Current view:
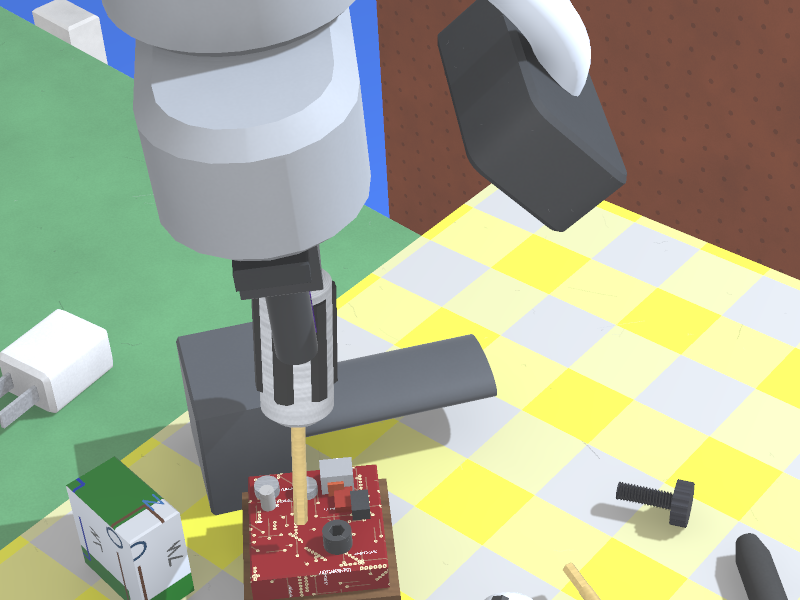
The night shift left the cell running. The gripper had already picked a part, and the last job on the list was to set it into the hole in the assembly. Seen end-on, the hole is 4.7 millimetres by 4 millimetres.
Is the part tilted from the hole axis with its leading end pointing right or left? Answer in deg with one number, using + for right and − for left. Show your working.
Leading end at [300, 521]
50 mm back along its center line: [296, 379]
If it were straight, that would be at [285, 393]
The difference has a component of 12.8 px right
At about 3.69 px/mm, that's 12.8 / 3.69 = 3.5 mm
Its upper end leans asin(3.5 / 50) = 4° that way, so its leading end points left
So: -4

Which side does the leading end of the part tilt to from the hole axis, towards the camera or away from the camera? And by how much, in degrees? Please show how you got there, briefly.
If it were straight, the part would be seen about 44° from end-on
It's seen about 51° from end-on
Its upper end leans 51 - 44 = 7° away from the camera, so its leading end points towards the camera
So: towards, 7°

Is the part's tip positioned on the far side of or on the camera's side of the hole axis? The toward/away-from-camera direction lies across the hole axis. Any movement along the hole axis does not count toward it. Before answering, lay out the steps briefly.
Leading end at [300, 521], hole at [336, 530]
Gap along the axis ≈ 3.6 mm
Pushed straight in, it lands at [301, 530]
Its miss has a component of 4.1 px away from the camera
Scale that way ≈ 2.51 px/mm
Offset = 4.1 / 2.51 = 1.6 mm
So: far side
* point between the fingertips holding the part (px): [293, 305]
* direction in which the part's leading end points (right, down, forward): [-0.01, 0.85, 0.52]
